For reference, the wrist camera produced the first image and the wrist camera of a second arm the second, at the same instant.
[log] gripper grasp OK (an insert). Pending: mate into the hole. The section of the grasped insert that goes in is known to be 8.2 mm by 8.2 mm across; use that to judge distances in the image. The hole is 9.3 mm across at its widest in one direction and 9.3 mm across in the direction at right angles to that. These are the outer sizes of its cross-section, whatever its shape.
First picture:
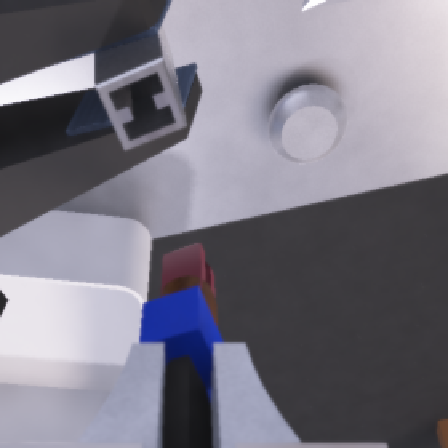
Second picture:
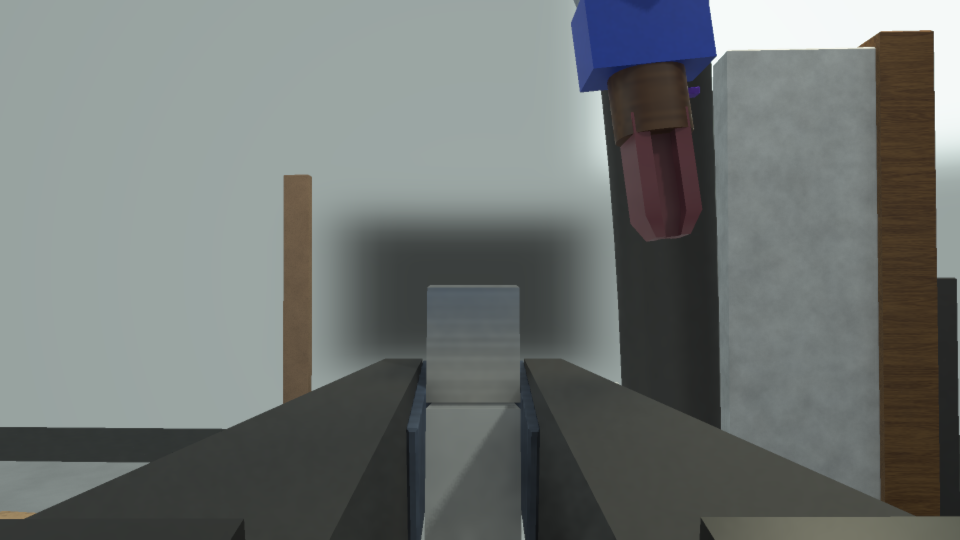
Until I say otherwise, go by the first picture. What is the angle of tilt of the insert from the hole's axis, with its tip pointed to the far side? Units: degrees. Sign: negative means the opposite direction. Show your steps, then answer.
If it were straight, the insert would be seen about 38° from end-on
It's seen about 32° from end-on
Its back end leans 38 - 32 = 6° to the near side, so its tip points to the far side
Answer: 6

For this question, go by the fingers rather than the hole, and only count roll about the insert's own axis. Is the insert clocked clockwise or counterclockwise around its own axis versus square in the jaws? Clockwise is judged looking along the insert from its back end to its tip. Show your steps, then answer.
Across its tip, its midline runs from [177, 261] to [200, 253]
Square in the fingers, that would run from [176, 257] to [200, 257]
So it's rolled about 21° counterclockwise
Answer: counterclockwise

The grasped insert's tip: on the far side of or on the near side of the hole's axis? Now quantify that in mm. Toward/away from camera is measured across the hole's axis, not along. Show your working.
The first picture: tip at [188, 257], hole at [143, 108]
The second picture: tip at [667, 237], hole at [473, 289]
Let g be the gap along the axis, d the offset away from the first picture's camera, and s the offset to the right in the first picture
s ≈ 4.4 mm
In the first picture it looks 28.5 mm out along the axis: 0.41 g + 0.91 d - 0.04 s = 28.5
In the second picture it looks 7.6 mm out along the axis: 0.99 g + 0.03 d - 0.11 s = 7.6
Solving: g = 7.3 mm, d = 28.2 mm
Answer: far side, 28.2 mm

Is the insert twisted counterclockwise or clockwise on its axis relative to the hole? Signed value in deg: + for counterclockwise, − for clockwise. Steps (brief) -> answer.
Across its tip, its midline runs from [177, 261] to [200, 253]
Matched to the hole, that would run from [177, 260] to [200, 253]
So it's rolled about 2° counterclockwise
Answer: 2
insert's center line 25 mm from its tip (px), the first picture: [188, 334]
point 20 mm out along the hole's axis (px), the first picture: [150, 167]
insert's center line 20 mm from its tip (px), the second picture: [649, 104]
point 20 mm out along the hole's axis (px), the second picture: [473, 158]
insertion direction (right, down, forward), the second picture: [0.00, 0.99, -0.14]
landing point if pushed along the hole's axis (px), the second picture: [670, 288]
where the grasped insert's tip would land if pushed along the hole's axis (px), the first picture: [185, 235]
